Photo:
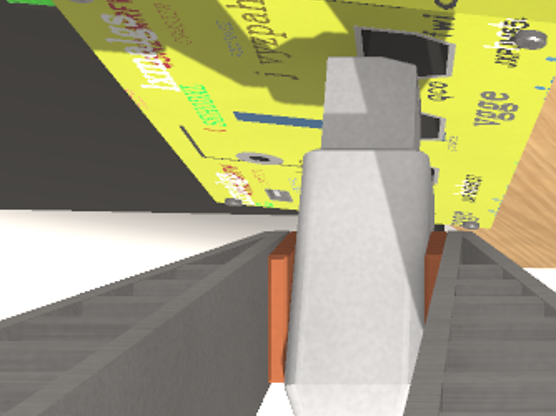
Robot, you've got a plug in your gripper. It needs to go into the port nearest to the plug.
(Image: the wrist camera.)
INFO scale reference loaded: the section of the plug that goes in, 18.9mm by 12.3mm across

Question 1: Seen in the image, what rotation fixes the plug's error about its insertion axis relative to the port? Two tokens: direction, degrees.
clockwise 4
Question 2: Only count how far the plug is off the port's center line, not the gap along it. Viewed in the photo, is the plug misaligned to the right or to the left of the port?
Left
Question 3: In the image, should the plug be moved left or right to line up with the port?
Right
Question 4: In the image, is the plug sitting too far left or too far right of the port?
Left
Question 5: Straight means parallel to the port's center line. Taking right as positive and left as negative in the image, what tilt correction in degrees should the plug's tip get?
4°
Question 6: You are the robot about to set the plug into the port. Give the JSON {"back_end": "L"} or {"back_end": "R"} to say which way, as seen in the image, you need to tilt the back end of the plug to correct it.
{"back_end": "L"}
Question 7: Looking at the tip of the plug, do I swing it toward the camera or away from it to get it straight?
Toward
